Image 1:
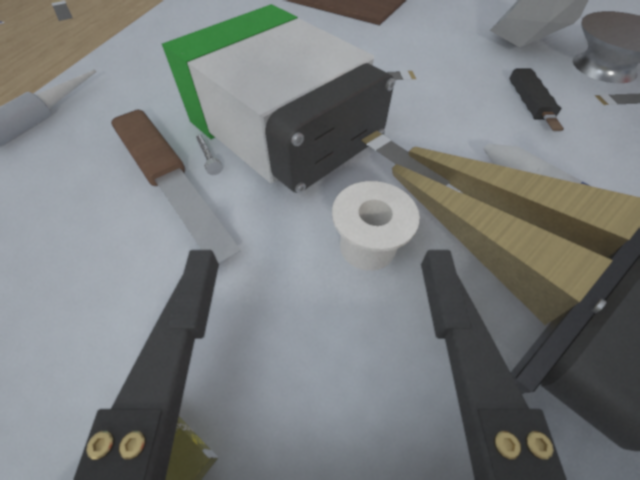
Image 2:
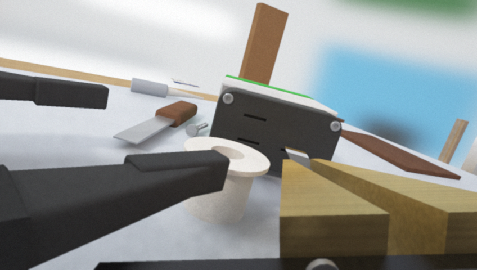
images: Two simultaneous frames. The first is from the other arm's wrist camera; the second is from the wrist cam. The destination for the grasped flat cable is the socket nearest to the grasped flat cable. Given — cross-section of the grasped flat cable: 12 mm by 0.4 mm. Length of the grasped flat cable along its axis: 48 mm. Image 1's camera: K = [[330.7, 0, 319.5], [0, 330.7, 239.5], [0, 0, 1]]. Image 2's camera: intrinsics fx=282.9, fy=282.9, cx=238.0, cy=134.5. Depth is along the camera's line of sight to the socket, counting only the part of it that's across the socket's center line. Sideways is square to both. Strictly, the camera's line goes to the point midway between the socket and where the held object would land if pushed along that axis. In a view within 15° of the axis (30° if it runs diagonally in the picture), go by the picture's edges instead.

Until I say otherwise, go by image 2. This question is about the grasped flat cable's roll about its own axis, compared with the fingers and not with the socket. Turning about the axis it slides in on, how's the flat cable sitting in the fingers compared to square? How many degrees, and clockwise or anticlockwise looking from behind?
18 degrees clockwise
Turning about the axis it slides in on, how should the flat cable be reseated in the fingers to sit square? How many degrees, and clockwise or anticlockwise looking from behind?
18 degrees anticlockwise
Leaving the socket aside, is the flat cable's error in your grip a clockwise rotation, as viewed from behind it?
Yes
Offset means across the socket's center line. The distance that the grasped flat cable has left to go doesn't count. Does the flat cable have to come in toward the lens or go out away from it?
out
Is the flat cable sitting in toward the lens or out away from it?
in
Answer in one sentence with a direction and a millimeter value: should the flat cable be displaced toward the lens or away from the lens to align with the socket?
It should be displaced 3 mm away from the lens.
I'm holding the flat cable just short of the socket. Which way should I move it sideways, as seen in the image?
Left.
